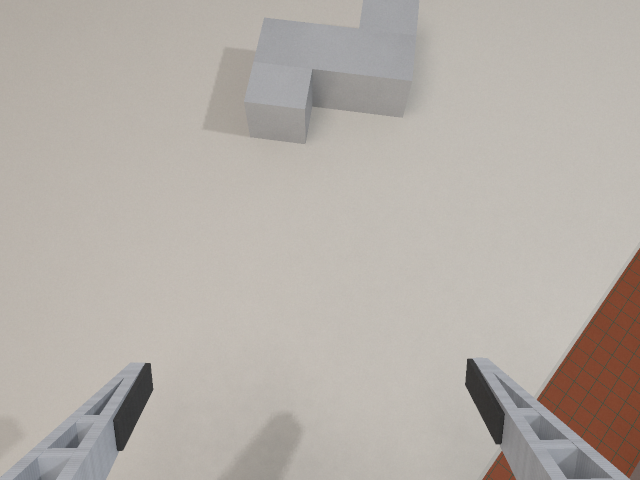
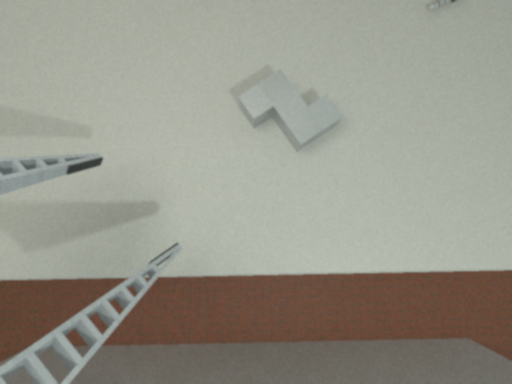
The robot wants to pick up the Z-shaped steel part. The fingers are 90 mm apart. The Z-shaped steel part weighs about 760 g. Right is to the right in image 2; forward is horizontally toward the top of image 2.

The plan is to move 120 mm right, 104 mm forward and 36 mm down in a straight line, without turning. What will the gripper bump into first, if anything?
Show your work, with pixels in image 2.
Path of the gripper's tip: (138, 202) to (283, 98)
Height above the table: 73 mm to 36 mm
Nothing is in the way.
Answer: Nothing
